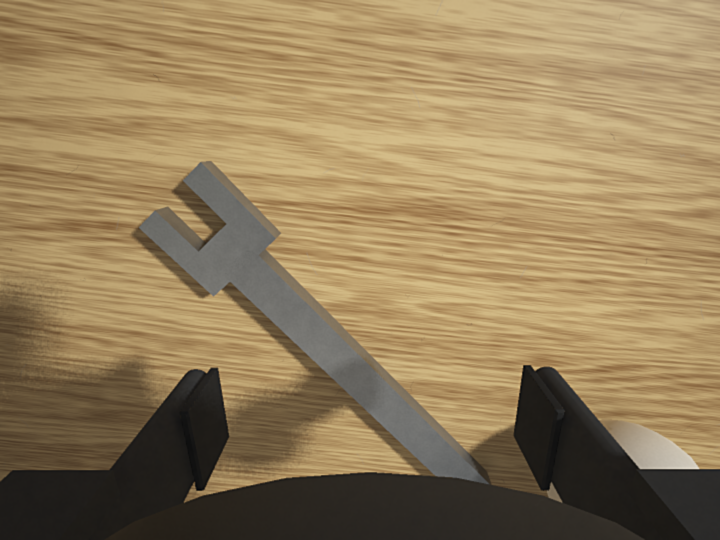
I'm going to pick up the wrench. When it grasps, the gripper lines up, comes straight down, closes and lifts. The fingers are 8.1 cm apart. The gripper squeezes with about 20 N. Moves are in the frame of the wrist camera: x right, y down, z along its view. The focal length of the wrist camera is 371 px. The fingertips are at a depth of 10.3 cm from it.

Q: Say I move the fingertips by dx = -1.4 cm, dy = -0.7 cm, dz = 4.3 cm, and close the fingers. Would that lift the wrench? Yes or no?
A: No

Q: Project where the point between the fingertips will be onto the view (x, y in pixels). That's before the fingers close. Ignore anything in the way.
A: [331, 345]

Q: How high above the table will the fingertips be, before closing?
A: 1.2 cm
